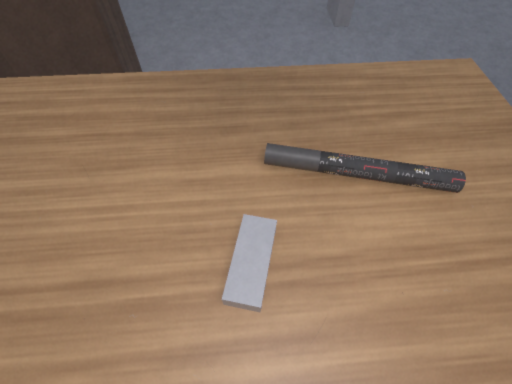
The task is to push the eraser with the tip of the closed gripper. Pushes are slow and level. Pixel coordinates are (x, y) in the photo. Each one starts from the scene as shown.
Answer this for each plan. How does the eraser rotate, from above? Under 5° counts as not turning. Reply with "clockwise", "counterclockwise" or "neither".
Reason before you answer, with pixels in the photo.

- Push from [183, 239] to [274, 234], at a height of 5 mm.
Center of mass: [251, 260]
Looking along the push, its line passes 17 mm left of the center of mass.
Pushing on the left turns it clockwise.
Answer: clockwise

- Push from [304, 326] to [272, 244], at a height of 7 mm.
Center of mass: [251, 260]
Looking along the push, its line passes 16 mm right of the center of mass.
Pushing on the right turns it counterclockwise.
Answer: counterclockwise

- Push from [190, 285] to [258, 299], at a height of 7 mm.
Center of mass: [251, 260]
Looking along the push, its line passes 22 mm right of the center of mass.
Pushing on the right turns it counterclockwise.
Answer: counterclockwise
